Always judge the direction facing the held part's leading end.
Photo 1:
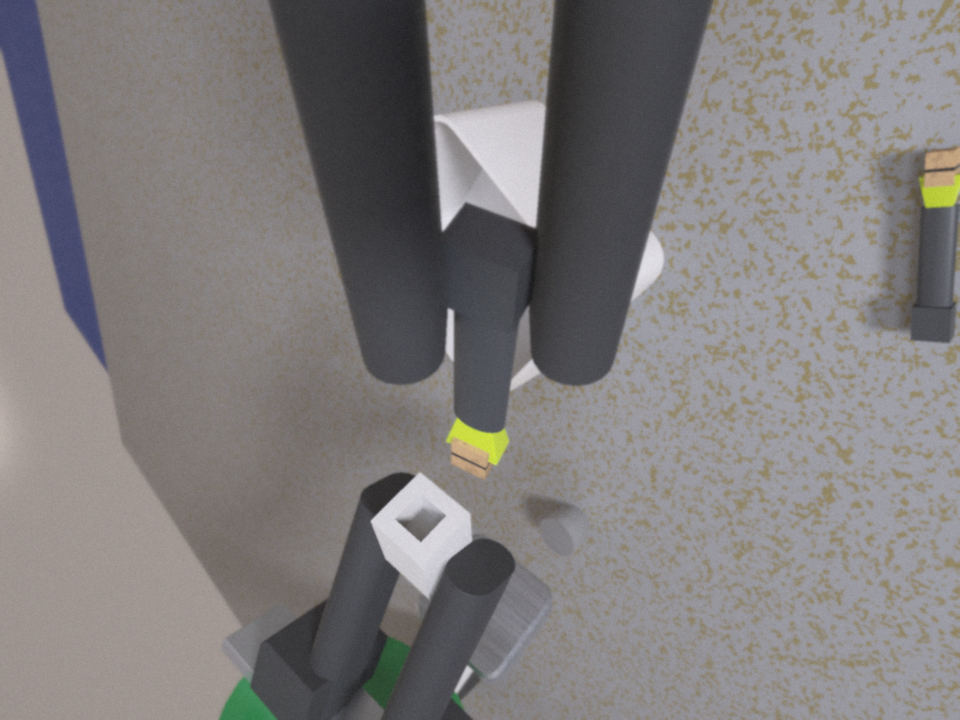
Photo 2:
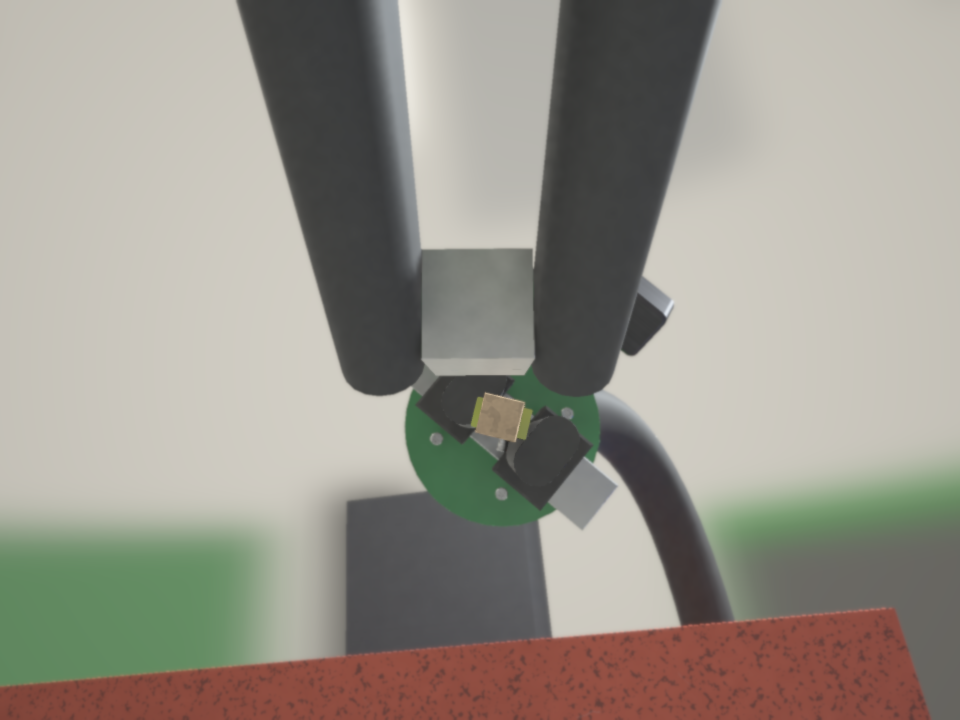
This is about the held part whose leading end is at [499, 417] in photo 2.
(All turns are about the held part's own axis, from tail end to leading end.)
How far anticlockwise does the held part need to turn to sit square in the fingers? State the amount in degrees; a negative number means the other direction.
-26

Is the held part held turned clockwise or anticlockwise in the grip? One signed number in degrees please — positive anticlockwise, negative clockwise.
26
